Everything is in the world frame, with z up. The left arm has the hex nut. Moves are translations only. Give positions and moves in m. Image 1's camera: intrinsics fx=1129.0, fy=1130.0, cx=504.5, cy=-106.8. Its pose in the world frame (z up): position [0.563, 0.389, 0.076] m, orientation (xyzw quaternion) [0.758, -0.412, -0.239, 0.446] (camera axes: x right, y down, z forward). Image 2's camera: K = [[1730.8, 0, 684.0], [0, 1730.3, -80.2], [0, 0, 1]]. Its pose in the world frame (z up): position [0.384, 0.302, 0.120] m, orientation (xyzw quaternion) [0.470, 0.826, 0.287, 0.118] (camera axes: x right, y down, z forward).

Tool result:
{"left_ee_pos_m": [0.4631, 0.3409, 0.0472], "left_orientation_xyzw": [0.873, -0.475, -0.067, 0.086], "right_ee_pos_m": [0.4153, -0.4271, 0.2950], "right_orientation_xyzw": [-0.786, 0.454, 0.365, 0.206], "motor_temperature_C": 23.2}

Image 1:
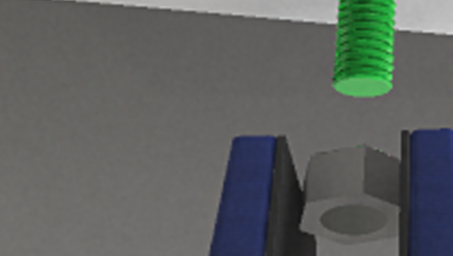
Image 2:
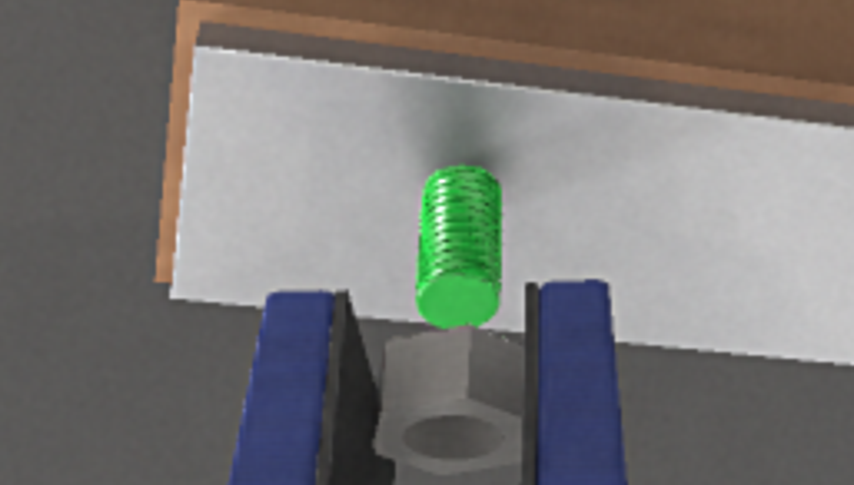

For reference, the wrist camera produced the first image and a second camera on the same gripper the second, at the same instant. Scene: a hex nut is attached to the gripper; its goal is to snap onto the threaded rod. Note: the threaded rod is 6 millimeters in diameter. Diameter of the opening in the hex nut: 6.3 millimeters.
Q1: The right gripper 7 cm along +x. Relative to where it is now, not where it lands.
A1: [0.0700, 0.0000, 0.0000]
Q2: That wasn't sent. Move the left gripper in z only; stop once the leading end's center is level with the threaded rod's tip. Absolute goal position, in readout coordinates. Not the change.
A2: [0.4631, 0.3409, 0.0397]
